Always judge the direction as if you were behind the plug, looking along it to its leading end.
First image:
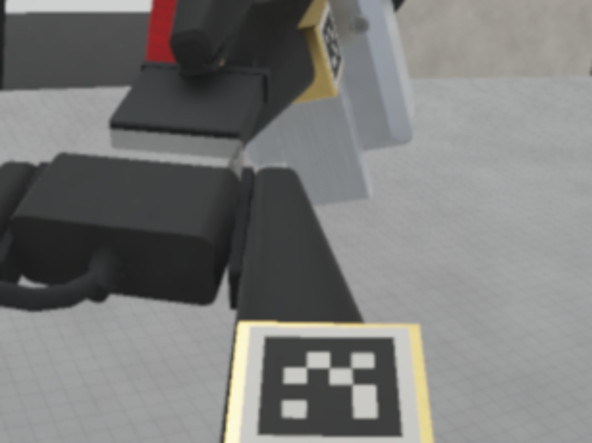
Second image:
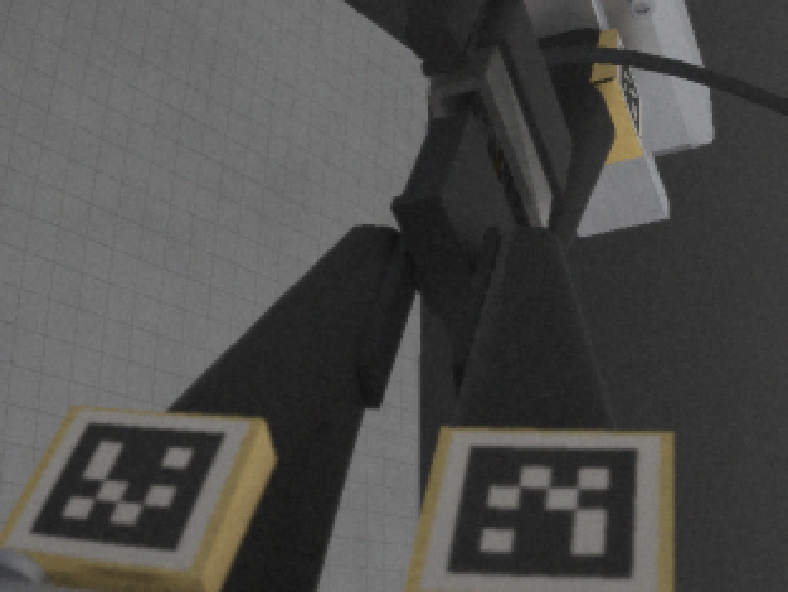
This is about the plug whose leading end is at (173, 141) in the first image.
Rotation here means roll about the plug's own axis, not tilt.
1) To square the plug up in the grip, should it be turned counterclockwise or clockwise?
Clockwise
